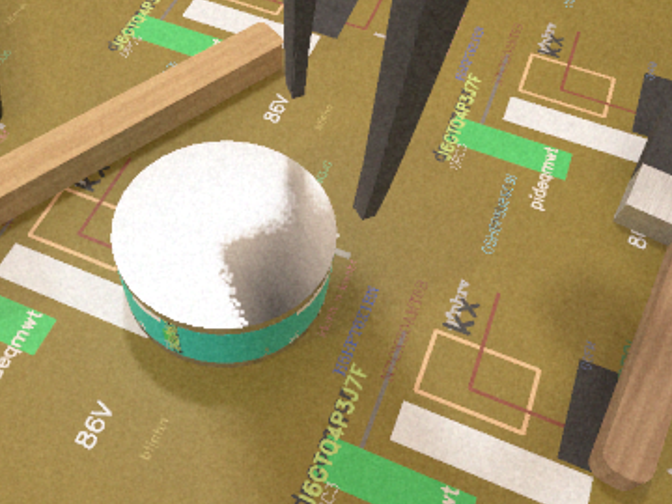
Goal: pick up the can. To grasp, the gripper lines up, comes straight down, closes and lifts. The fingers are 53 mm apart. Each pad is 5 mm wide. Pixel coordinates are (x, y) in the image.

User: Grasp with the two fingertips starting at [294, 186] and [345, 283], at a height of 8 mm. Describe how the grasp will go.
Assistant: It slips out as the fingers close.
